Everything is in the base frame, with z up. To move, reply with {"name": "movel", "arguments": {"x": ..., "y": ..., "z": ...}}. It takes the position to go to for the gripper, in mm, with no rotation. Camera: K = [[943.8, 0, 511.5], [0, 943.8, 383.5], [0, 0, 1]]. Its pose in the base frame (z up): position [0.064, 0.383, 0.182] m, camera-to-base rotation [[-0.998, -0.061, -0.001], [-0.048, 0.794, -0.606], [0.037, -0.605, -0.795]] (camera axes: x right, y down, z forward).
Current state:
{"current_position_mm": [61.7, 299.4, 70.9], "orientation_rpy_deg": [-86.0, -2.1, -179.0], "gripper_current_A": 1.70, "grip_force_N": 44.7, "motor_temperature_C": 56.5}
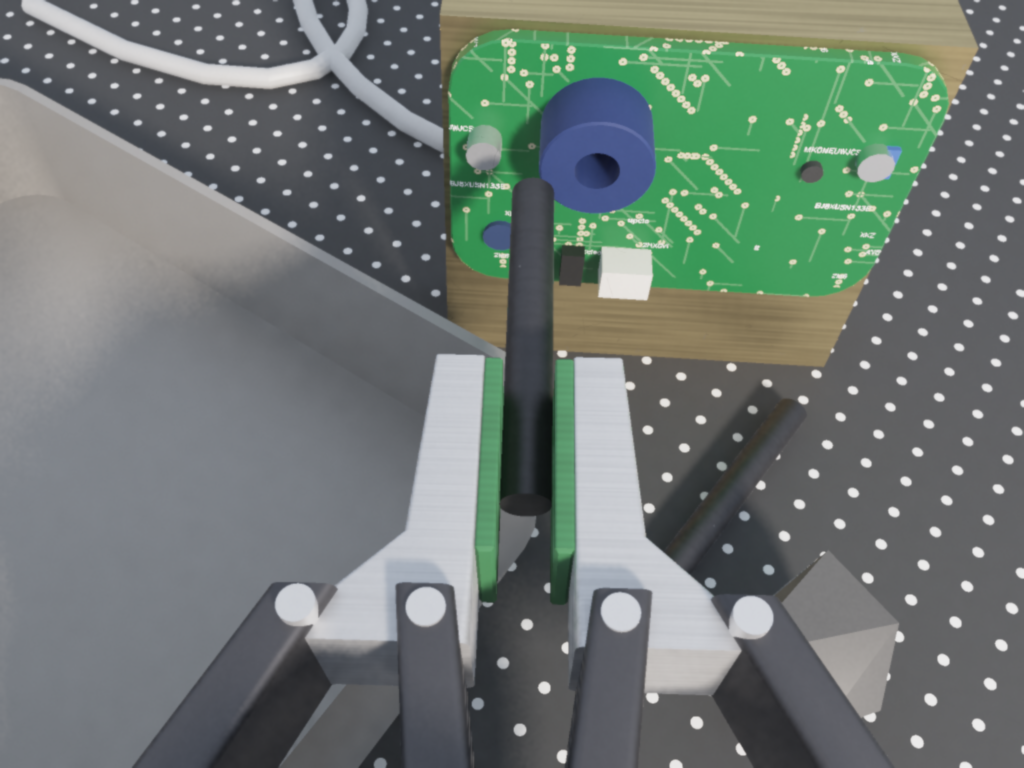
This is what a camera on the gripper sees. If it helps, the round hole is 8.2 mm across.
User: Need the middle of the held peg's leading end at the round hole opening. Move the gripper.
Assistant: {"name": "movel", "arguments": {"x": 50.4, "y": 291.4, "z": 69.9}}

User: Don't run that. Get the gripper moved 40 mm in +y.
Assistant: {"name": "movel", "arguments": {"x": 61.7, "y": 339.4, "z": 70.9}}
